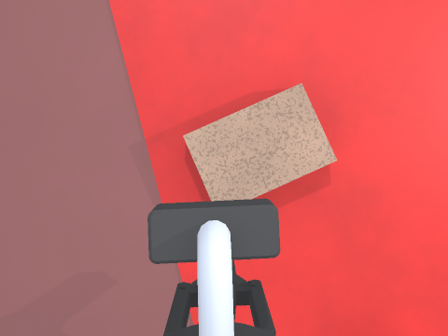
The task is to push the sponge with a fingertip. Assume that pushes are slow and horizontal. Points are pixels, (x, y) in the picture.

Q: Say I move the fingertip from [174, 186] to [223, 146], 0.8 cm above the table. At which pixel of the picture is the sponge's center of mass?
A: [258, 147]

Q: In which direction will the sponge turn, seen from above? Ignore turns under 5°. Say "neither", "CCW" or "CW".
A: CW
